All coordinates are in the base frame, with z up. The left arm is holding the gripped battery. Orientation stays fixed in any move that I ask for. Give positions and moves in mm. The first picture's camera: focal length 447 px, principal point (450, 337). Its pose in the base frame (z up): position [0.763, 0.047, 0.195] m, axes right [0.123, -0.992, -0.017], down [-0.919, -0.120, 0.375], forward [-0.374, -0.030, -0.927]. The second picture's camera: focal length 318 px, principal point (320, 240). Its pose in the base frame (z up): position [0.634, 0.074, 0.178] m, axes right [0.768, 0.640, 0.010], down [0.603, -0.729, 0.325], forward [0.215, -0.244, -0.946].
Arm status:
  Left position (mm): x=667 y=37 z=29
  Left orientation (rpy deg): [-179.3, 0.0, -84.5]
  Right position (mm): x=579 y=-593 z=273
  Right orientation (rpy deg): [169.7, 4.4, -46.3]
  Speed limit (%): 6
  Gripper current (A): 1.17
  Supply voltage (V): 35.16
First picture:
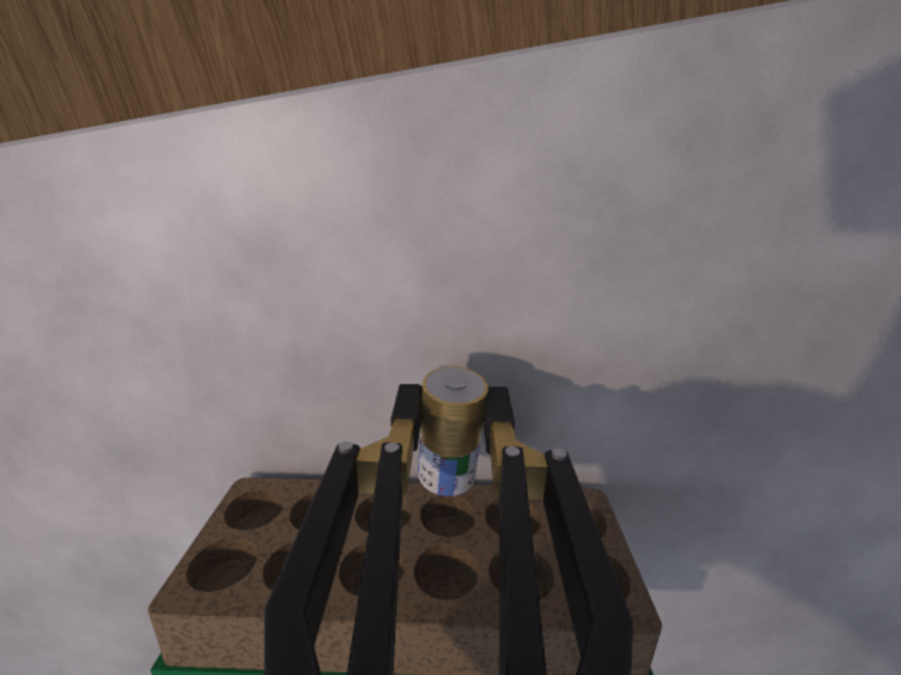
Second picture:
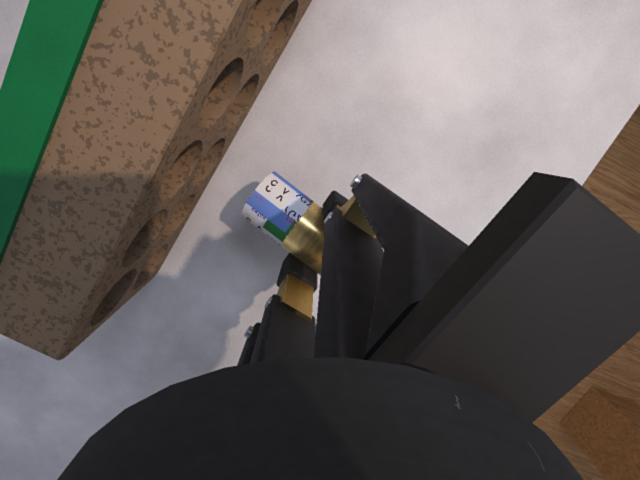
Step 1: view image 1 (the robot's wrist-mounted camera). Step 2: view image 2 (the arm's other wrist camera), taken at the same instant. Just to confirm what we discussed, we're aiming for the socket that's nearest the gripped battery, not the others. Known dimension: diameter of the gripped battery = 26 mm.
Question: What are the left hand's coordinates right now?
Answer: x=667 y=37 z=29
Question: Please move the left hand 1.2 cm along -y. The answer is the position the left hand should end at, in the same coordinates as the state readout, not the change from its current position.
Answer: x=667 y=25 z=29
